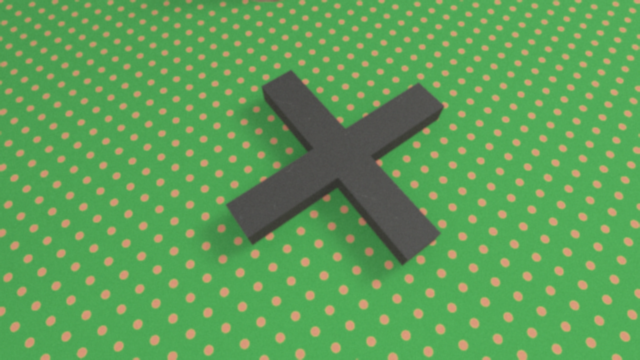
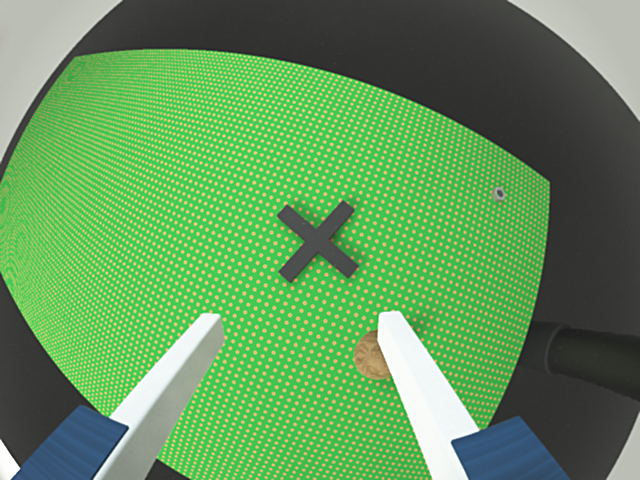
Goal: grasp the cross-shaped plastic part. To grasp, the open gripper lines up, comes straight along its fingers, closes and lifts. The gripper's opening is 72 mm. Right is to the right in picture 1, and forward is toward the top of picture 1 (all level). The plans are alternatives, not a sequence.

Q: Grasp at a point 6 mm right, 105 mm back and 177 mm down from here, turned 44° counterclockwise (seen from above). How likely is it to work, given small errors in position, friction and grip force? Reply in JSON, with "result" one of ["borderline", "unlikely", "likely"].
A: {"result": "likely"}

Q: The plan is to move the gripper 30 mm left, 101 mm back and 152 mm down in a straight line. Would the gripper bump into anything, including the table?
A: No.

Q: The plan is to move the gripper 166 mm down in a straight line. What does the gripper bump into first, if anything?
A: Nothing

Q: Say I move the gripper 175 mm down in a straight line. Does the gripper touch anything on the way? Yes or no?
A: No
